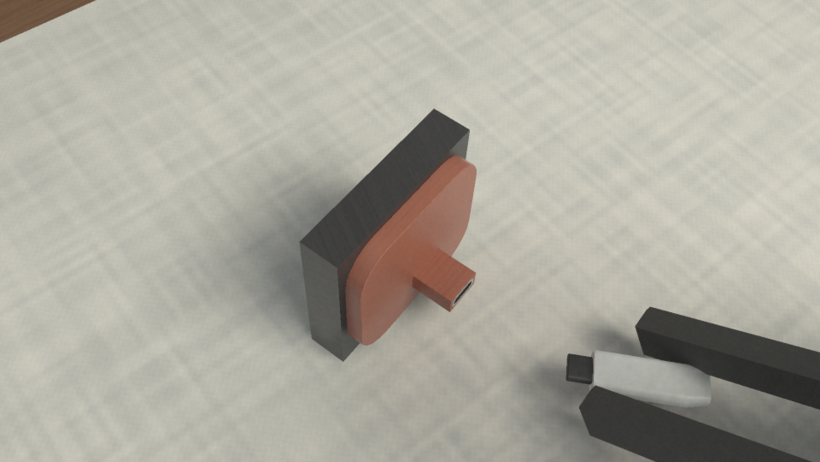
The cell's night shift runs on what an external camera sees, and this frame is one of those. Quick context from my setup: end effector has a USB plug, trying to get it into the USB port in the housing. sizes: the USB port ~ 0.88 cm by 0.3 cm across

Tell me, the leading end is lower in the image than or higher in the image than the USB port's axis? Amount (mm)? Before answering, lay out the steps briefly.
Leading end at (567, 366), USB port at (462, 292)
Gap along the axis ≈ 36.3 mm
Pushed straight in, it lands at (462, 297)
Its miss has a component of 4.2 px toward the bottom of the picture
Scale that way ≈ 3.42 px/mm
Offset = 4.2 / 3.42 = 1.2 mm
Answer: lower, 1.2 mm
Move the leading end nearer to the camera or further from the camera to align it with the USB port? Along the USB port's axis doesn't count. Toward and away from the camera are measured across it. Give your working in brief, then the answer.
Leading end at (567, 366), USB port at (462, 292)
Gap along the axis ≈ 36.3 mm
Pushed straight in, it lands at (462, 297)
Its miss has a component of 2.0 px further from the camera
Scale that way ≈ 0.78 px/mm
Offset = 2.0 / 0.78 = 2.6 mm
Answer: nearer
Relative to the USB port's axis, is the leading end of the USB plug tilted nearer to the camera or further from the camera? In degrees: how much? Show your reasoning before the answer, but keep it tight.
If it were straight, the USB plug would be seen about 85° from end-on
It's seen about 100° from end-on
Its tail end leans 100 - 85 = 15° further from the camera, so its leading end points nearer to the camera
Answer: nearer, 15°
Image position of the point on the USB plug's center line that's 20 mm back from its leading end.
(637, 378)
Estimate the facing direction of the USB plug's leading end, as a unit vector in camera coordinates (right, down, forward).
[-0.99, -0.15, 0.02]
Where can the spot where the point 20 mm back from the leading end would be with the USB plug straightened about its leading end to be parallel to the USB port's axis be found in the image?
(629, 408)
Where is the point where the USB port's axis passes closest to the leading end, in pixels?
(568, 362)
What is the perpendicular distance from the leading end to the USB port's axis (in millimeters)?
2.8 mm
